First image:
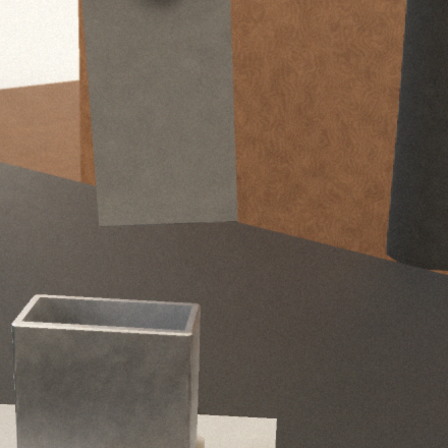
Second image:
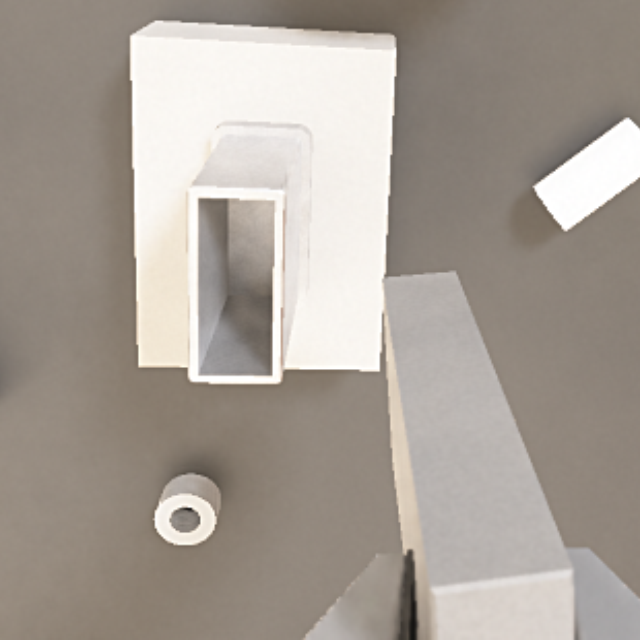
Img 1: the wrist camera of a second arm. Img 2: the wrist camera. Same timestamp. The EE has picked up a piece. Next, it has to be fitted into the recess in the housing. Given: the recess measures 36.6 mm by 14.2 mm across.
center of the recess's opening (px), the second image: (235, 289)
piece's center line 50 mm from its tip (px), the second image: (459, 528)
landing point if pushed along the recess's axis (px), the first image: (169, 262)
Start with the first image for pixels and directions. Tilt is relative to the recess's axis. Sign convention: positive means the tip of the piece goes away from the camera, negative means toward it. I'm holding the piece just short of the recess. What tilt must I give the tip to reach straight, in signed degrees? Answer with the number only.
3
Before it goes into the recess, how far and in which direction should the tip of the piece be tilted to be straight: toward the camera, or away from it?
3° away from the camera
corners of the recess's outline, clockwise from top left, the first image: (39, 297), (192, 305), (184, 330), (21, 321)
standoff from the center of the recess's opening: 12.5 mm
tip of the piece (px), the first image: (170, 218)
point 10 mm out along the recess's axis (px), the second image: (227, 312)
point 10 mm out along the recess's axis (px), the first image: (109, 273)
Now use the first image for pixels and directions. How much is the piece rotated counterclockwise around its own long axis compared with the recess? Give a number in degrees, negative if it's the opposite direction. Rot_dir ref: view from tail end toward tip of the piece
6
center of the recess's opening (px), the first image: (110, 313)
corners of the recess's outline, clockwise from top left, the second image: (197, 197), (275, 200), (272, 376), (197, 375)
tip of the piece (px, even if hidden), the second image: (423, 366)
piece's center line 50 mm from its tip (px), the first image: (159, 28)
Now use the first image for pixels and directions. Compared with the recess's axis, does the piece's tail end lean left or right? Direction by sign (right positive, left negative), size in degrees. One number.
-4
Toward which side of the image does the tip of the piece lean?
Right
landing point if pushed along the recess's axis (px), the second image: (420, 334)
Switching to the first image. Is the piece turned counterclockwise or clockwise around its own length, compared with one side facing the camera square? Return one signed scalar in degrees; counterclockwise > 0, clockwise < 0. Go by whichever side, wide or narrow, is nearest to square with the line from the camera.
-3
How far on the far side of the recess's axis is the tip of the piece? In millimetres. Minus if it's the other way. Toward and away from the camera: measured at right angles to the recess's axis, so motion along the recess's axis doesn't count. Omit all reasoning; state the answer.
33.7
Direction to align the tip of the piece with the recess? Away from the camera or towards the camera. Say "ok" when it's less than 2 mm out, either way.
towards
